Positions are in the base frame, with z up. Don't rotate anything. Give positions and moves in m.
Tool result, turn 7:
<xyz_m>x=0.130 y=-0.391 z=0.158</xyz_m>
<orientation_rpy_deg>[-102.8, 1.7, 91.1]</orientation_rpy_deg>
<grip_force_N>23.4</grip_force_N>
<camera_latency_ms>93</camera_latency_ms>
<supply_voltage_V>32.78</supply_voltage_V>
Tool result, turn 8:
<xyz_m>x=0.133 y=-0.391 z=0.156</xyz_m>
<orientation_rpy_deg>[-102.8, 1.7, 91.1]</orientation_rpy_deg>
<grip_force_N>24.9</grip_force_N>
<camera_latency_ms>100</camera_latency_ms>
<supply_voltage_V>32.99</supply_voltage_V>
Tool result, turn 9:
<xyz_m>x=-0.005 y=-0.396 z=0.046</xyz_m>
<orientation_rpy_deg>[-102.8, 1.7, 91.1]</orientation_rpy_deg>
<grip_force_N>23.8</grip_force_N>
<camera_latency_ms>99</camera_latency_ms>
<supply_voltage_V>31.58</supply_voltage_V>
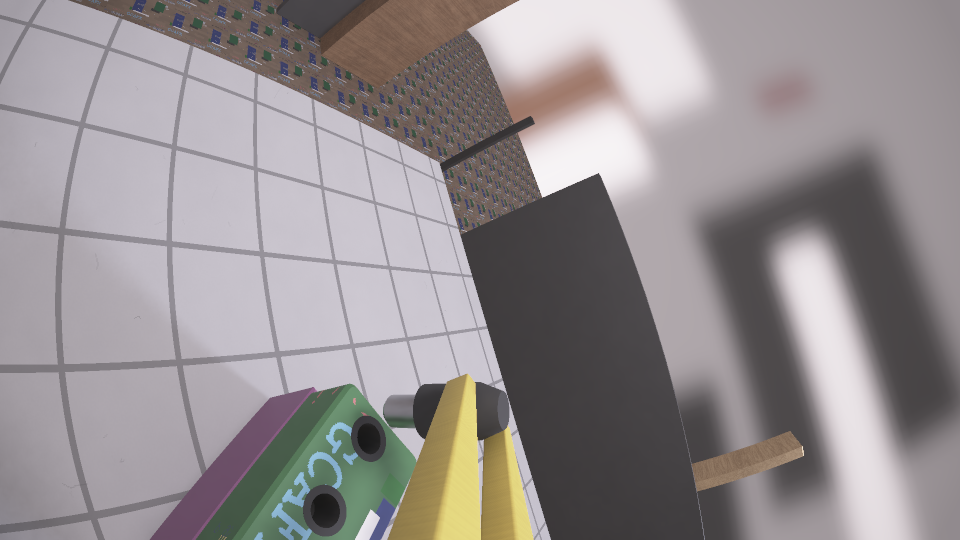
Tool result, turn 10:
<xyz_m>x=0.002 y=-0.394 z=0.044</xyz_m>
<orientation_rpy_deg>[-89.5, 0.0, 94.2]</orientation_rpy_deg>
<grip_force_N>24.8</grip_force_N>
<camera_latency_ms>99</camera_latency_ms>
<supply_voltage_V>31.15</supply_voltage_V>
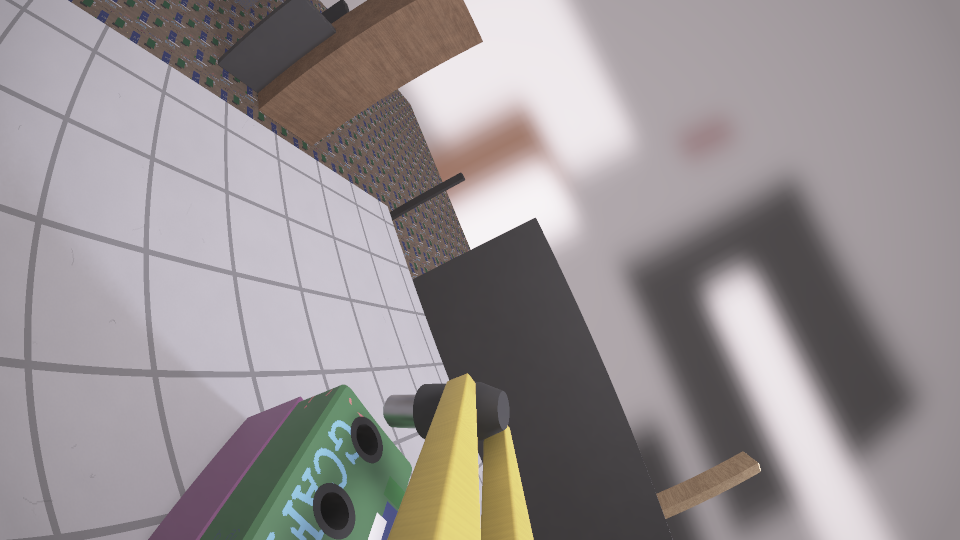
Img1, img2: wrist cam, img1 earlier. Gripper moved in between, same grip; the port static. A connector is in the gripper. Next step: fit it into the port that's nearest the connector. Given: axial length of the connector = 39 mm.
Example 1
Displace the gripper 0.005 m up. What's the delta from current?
x=0.000 y=0.000 z=0.005

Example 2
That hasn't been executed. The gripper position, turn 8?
x=0.133 y=-0.391 z=0.156

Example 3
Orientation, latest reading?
[-89.5, 0.0, 94.2]

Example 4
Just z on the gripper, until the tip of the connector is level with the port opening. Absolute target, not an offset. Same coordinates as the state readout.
x=0.002 y=-0.394 z=0.032
